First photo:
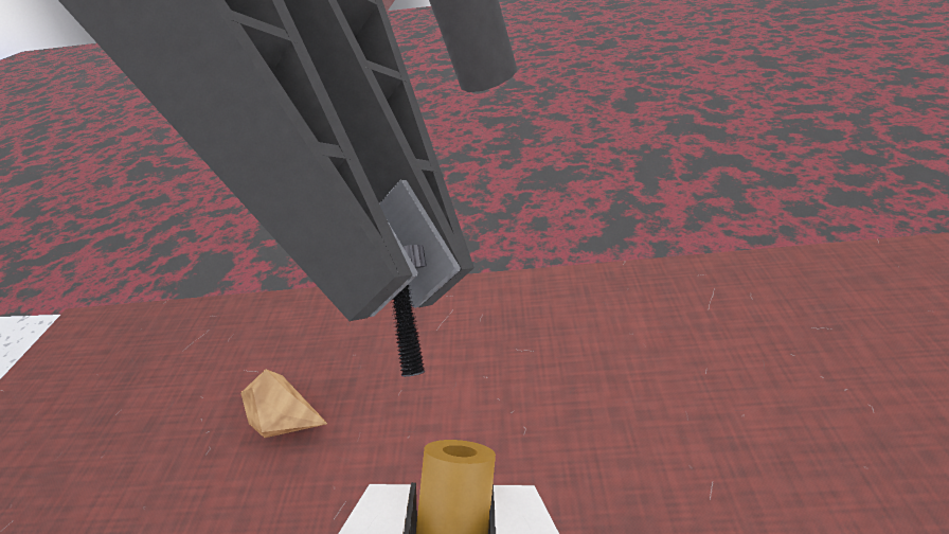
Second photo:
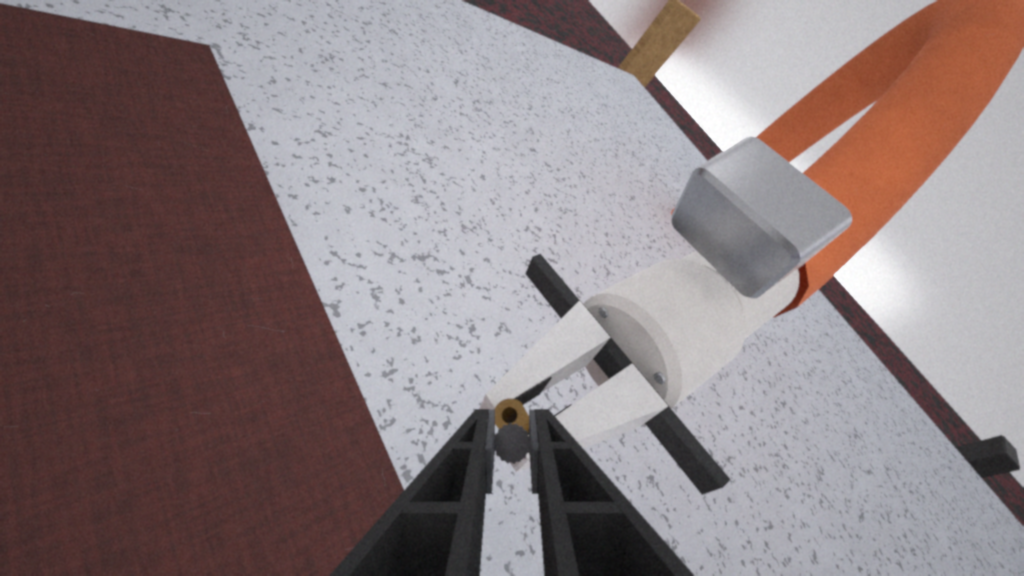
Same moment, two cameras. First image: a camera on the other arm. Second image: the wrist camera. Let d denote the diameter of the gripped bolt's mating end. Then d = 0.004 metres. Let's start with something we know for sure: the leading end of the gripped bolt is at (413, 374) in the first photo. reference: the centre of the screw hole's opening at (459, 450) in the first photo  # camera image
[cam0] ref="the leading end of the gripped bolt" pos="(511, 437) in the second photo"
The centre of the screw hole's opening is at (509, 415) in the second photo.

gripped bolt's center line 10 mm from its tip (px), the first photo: (403, 312)
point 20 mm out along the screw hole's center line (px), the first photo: (472, 322)
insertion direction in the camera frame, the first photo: [-0.10, 0.99, -0.03]
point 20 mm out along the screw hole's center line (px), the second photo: (499, 401)
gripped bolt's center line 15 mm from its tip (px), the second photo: (511, 441)
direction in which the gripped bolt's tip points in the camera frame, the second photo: [0.00, 0.27, 0.96]
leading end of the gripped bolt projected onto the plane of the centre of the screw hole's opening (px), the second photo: (516, 443)
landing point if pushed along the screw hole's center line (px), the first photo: (406, 440)
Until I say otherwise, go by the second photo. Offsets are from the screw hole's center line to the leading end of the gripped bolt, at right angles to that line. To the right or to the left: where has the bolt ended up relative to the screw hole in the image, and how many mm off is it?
To the right, 2.4 mm
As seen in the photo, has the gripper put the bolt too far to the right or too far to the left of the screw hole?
It has put it too far to the right.
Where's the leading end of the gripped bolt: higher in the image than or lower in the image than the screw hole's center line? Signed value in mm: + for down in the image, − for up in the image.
8.8
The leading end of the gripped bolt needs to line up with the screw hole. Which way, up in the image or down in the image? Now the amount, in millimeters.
8.8 mm up
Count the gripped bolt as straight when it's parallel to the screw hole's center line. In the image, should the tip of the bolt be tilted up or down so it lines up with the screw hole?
down
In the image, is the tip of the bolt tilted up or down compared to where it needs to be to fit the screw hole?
up
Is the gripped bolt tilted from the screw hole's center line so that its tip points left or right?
left
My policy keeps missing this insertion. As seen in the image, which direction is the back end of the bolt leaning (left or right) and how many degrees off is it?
Right, 8 degrees
